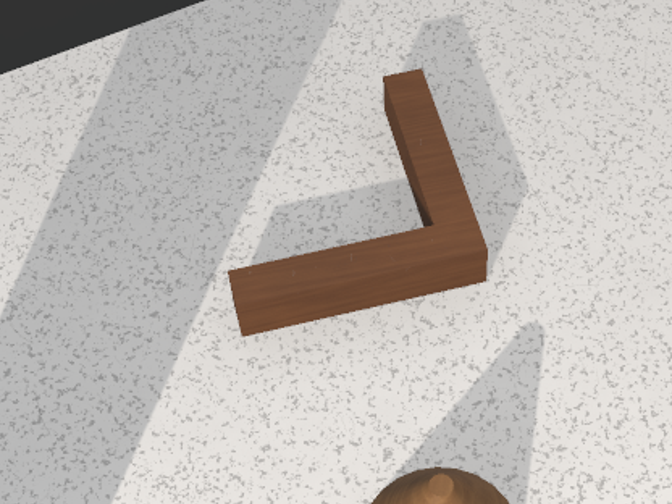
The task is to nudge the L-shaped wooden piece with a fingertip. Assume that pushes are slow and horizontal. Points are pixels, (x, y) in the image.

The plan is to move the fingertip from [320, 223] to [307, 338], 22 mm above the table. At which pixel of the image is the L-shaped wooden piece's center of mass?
[390, 222]

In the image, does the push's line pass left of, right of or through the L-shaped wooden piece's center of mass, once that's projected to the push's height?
Left of it

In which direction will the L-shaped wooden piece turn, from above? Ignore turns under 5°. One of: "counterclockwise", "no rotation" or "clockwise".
counterclockwise
